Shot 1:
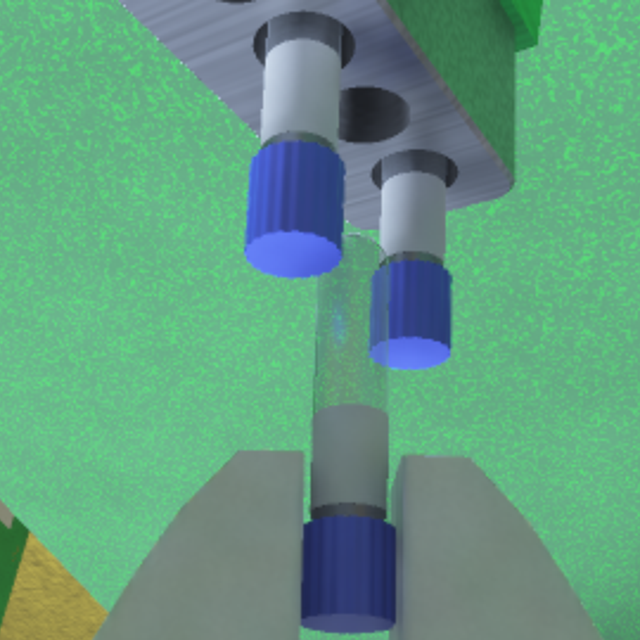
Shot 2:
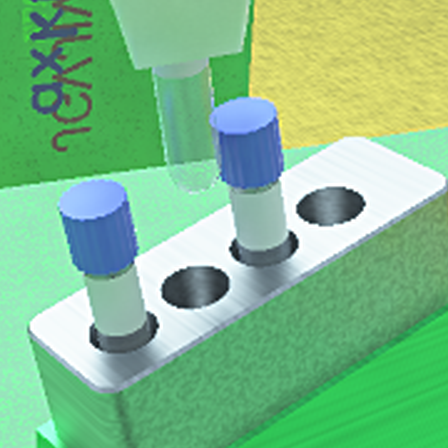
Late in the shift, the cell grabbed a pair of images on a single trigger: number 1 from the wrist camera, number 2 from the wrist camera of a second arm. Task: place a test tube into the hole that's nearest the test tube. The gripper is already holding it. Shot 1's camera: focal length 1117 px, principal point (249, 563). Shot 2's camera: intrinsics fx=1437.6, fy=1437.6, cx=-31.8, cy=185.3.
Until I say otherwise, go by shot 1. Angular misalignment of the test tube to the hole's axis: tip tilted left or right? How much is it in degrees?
left, 1 deg

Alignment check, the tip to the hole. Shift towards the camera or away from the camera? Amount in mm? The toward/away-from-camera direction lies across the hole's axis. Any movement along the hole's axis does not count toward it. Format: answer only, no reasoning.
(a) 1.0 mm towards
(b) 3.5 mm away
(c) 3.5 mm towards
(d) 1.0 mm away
b

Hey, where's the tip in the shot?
(353, 239)

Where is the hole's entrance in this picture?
(363, 116)

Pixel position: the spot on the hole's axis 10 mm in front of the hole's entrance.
(361, 188)

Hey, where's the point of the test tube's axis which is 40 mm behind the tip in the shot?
(347, 567)

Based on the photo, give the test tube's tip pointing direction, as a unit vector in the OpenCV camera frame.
[0.04, -0.97, 0.25]

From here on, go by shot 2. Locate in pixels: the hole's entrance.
(195, 286)

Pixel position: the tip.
(197, 187)

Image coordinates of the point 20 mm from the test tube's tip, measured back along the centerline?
(182, 79)

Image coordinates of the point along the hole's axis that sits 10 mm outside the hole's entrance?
(185, 238)

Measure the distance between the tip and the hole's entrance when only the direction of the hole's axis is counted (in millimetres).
18.7 mm

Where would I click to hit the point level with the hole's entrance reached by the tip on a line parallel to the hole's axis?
(215, 280)

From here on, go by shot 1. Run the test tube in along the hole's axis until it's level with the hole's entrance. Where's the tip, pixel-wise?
(359, 98)
